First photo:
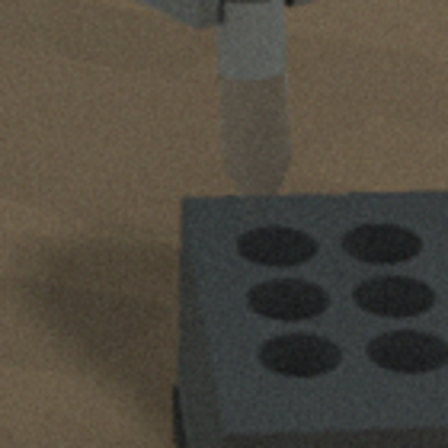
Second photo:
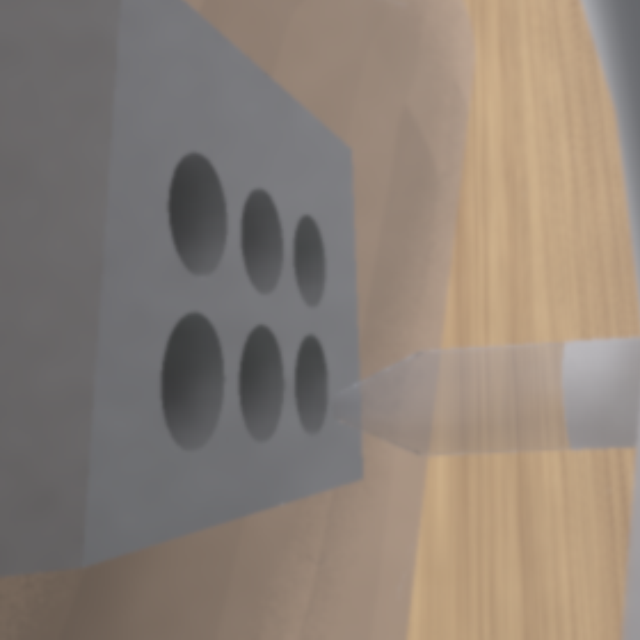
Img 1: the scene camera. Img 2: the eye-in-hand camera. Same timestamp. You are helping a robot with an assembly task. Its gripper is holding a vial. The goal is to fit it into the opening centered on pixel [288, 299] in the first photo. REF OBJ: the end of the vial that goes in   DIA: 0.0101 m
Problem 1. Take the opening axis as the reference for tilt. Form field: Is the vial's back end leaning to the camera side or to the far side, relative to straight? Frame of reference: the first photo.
The back end leans 3° to the far side.
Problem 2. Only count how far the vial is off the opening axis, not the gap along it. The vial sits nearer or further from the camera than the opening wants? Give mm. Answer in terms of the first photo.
Further, 6 mm.
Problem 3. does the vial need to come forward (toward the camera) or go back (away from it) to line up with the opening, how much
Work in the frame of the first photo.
forward, 6 mm
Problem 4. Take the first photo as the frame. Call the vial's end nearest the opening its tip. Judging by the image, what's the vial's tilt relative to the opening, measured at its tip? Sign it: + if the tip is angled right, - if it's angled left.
4°
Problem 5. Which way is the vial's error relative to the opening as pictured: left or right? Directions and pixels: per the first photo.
Left
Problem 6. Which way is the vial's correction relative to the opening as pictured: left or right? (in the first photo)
Right
